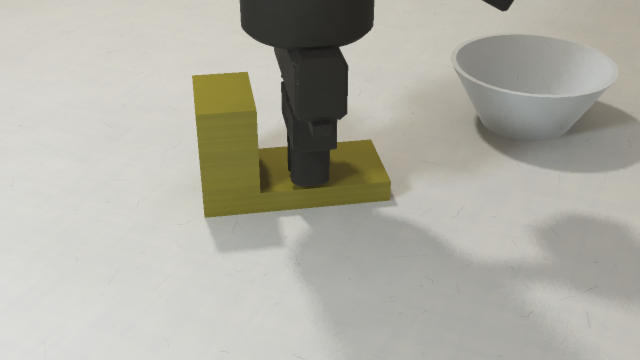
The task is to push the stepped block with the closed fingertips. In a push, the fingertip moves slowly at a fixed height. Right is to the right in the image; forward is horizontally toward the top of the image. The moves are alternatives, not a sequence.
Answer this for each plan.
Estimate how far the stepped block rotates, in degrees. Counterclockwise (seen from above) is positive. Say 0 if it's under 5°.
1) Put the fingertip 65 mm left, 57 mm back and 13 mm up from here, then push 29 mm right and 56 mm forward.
-19
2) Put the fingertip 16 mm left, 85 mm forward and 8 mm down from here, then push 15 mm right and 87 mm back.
-54
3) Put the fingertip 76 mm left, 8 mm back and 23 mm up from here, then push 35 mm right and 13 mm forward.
0
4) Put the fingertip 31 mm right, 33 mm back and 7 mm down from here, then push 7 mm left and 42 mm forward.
22
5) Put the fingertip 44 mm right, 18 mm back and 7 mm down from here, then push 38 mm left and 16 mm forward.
20
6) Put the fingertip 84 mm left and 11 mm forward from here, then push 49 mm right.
0
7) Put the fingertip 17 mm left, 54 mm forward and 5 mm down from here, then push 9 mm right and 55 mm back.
-52
